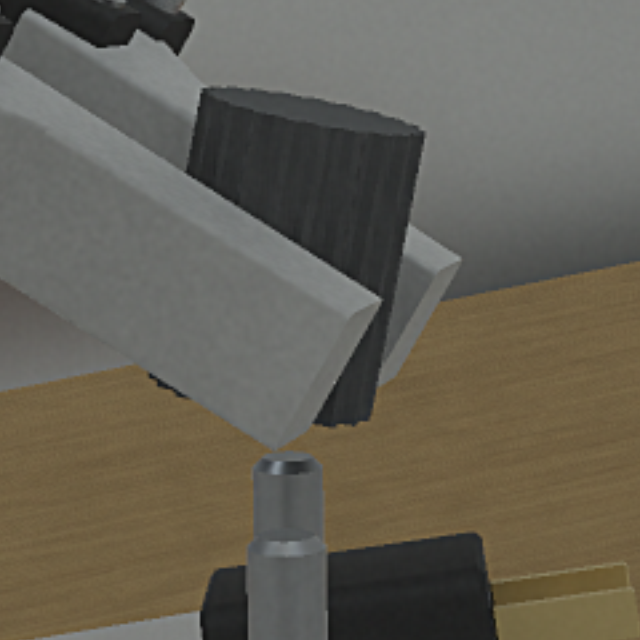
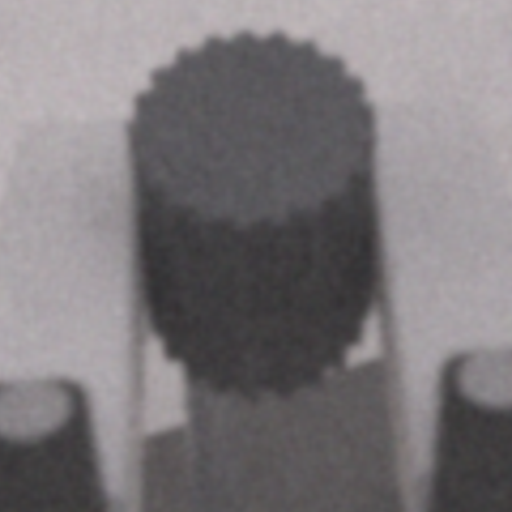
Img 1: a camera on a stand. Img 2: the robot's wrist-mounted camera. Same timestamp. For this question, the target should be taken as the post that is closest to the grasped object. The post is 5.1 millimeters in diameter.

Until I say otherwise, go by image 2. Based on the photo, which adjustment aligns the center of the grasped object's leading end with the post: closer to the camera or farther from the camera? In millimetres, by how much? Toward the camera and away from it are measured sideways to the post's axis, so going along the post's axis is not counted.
farther, 0.8 mm

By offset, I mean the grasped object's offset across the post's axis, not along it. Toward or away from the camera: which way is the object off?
Toward the camera

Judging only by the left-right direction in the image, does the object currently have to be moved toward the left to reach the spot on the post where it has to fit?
Yes

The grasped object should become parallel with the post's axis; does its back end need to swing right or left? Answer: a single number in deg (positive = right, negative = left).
2

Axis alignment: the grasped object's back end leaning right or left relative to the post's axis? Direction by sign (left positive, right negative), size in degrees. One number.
2

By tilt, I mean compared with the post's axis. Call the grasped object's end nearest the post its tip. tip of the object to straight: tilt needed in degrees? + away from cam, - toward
+12°

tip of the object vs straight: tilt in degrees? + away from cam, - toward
-12°
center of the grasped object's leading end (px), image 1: (259, 393)
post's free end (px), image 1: (287, 456)
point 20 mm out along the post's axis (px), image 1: (282, 181)
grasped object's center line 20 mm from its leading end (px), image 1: (311, 120)
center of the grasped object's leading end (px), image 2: (260, 301)
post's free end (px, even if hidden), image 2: (213, 317)
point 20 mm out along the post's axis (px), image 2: (211, 206)
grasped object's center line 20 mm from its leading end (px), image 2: (252, 129)
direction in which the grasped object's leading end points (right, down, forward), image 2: [0.00, 0.73, 0.69]
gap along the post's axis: 5.2 mm
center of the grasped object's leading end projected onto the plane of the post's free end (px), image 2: (259, 327)
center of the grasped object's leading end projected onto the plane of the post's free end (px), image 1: (260, 466)
